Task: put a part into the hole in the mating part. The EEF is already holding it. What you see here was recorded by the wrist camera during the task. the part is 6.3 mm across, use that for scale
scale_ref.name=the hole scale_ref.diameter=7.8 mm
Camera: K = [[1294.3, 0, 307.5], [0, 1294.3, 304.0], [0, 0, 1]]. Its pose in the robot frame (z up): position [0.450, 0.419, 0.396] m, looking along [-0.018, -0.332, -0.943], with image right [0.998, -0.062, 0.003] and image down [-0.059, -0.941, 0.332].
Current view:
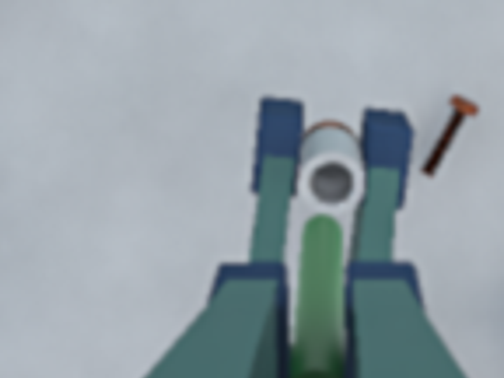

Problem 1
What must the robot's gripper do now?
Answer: Swing the part's rear end 3.0° to the far side, pivoting on its tip. Shift the part 2 mm right. Then push it straight in.
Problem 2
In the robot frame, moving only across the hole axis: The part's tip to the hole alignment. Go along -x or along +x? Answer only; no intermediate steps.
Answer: +x
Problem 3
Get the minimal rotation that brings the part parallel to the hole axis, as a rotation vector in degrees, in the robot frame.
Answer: [3, 1, 0]
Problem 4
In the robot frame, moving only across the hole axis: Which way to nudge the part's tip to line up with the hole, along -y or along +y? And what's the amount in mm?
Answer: 0 mm
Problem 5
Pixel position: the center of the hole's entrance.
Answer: (332, 183)
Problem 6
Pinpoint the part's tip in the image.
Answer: (322, 233)
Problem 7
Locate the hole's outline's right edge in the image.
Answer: (354, 182)
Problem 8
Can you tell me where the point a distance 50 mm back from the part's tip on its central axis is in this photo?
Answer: (317, 347)
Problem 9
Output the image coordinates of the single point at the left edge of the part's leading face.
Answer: (302, 234)
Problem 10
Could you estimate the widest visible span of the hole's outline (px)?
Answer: 45 px
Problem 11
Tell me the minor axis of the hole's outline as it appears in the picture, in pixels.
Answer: 43 px
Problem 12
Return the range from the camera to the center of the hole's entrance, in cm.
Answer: 22.6 cm
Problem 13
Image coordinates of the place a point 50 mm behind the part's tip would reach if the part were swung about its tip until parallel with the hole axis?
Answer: (329, 366)
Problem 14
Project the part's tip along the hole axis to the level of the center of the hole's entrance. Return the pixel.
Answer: (319, 184)
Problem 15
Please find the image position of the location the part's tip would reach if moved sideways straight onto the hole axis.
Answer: (336, 232)
